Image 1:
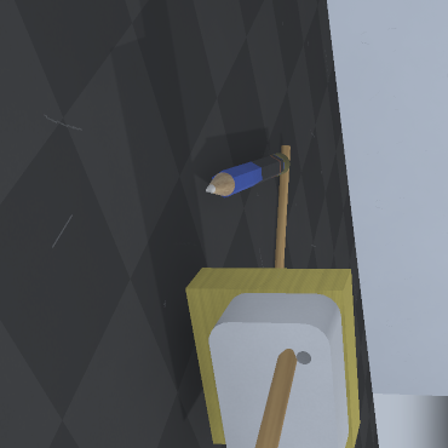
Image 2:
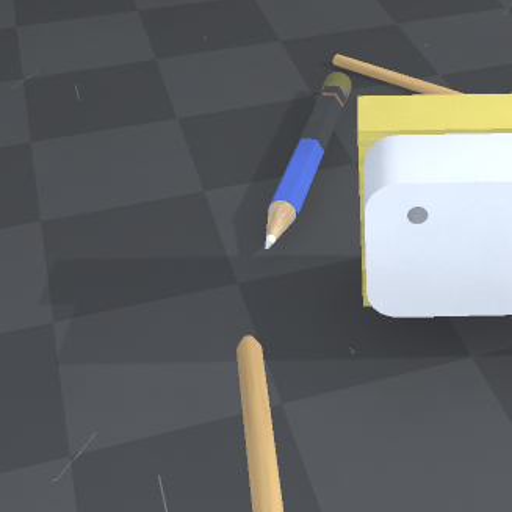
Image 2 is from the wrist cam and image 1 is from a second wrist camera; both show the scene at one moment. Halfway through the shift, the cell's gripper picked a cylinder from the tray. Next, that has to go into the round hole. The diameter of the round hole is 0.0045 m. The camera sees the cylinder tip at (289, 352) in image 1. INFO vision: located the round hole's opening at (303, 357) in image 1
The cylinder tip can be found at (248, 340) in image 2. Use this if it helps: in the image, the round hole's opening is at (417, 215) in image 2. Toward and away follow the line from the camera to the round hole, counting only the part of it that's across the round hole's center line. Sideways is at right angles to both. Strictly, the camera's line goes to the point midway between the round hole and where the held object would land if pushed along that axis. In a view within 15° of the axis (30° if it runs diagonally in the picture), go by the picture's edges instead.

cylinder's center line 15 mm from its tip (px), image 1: (277, 399)
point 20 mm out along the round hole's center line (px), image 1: (289, 394)
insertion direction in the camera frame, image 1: [0.16, -0.49, 0.85]
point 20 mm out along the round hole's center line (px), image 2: (422, 272)
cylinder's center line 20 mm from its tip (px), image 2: (257, 421)
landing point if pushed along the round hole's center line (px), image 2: (268, 178)
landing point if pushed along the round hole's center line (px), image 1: (329, 260)
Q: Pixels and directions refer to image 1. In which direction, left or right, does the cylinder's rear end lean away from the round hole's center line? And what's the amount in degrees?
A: right, 7°
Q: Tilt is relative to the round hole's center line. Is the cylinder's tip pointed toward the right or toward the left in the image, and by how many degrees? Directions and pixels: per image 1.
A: Toward the left, 7°
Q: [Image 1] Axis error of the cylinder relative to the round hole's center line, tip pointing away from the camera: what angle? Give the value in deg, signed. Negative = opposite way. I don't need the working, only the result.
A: -7
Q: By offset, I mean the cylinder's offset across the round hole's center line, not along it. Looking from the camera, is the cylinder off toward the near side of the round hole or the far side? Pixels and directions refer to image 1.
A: Near side
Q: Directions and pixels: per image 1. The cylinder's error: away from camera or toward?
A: Toward the camera.
